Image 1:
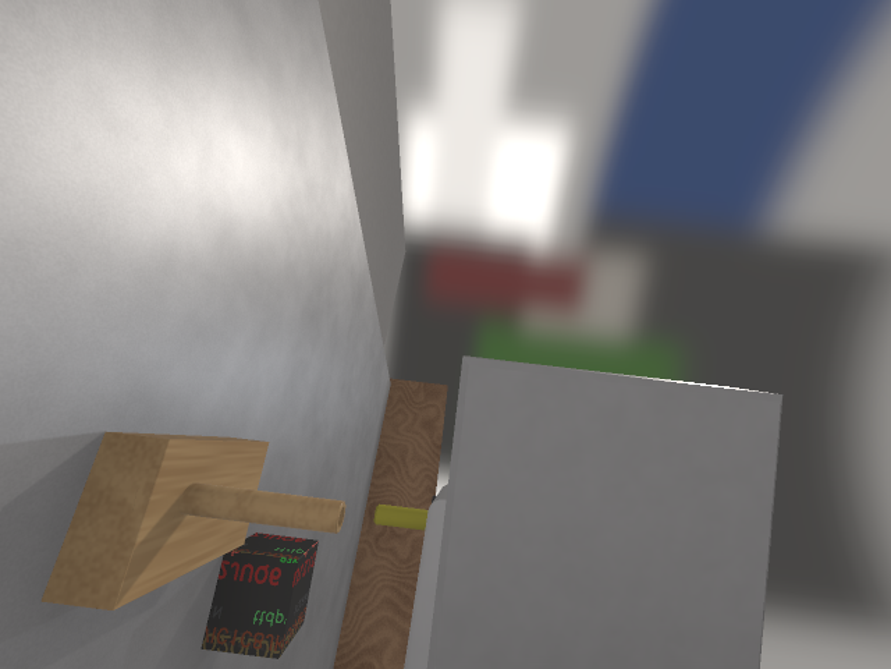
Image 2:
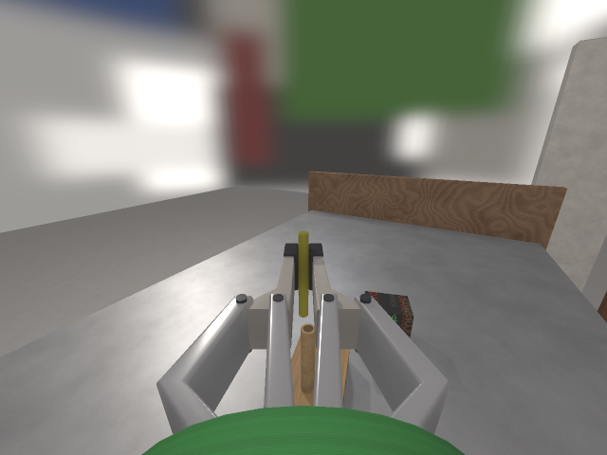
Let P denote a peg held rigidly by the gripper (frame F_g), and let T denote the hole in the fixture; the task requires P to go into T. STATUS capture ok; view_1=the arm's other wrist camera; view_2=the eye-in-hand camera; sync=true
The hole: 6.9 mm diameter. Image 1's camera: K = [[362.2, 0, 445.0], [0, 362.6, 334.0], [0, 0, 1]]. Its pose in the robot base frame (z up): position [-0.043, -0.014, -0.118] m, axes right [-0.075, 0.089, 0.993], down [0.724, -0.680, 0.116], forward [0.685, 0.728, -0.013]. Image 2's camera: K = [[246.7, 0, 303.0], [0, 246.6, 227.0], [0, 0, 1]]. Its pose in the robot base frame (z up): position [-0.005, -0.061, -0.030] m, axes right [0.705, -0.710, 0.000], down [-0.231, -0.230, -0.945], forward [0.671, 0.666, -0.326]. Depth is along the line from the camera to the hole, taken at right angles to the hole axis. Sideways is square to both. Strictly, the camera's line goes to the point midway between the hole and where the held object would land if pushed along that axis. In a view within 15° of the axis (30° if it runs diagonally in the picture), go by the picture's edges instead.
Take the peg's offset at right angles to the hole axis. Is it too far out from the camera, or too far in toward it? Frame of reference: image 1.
Too far in toward the camera, 2.5 mm.

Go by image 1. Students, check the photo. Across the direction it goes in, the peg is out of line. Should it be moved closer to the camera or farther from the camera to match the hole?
Farther

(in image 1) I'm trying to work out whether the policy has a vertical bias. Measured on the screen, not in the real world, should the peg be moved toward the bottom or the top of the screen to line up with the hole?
Bottom

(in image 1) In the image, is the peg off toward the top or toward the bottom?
Top
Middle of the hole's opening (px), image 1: (341,517)
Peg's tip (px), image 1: (375,513)
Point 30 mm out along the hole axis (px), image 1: (426,527)
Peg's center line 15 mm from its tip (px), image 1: (418,519)
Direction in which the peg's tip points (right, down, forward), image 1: [-0.99, -0.12, 0.01]
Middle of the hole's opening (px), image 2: (308,328)
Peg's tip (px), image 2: (303,314)
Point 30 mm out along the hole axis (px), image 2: (308,290)
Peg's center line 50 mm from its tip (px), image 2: (303,244)
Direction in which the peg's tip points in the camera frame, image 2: [0.00, 0.95, 0.33]
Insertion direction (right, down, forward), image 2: [0.00, 0.95, 0.33]
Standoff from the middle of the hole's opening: 12.0 mm
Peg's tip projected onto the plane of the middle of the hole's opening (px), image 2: (303,329)
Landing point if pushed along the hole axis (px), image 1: (341,509)

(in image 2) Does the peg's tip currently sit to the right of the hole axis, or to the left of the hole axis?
Left
